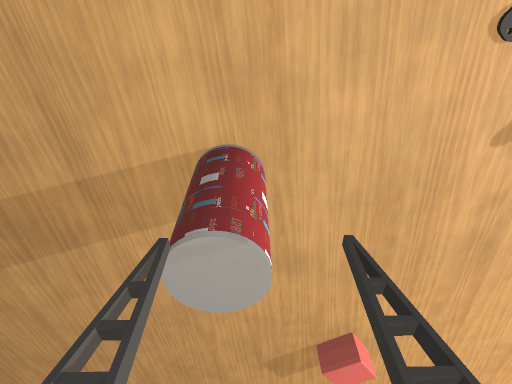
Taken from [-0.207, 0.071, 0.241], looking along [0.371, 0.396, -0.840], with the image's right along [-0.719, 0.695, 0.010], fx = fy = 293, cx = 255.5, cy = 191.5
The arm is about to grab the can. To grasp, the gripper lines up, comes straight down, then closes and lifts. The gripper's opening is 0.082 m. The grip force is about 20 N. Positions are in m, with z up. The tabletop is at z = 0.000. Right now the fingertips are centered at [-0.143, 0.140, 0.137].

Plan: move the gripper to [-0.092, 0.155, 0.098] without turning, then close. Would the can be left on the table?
No.

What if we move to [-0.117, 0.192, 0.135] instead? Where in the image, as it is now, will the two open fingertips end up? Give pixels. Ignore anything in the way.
[216, 311] and [357, 309]

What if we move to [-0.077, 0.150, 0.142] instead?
[110, 320] and [258, 317]

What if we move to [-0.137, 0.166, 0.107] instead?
[210, 236] and [346, 234]

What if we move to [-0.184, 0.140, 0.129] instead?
[231, 180] and [416, 177]
